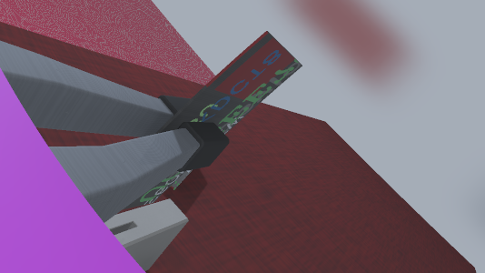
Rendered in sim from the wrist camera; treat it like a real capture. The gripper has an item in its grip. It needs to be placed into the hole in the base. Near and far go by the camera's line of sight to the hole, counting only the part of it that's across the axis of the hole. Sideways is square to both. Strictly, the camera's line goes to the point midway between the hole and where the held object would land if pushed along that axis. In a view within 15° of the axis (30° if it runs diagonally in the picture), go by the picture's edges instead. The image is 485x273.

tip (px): [119, 209]
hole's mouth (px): [98, 236]
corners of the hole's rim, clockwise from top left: [49, 250], [133, 221], [137, 226], [53, 256]
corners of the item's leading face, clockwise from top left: [78, 217], [150, 201], [151, 203], [79, 219]
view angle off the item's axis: 60°
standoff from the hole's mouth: 1.6 cm
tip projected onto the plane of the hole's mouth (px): [98, 237]
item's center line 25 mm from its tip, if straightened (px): [155, 162]
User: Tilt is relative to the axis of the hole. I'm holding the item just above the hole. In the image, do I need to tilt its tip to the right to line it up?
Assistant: Yes
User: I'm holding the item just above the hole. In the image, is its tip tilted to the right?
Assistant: No
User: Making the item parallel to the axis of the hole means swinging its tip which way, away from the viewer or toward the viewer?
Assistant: away
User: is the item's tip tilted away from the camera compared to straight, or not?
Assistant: no
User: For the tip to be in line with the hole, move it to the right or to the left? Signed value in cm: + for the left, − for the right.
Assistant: 0.0
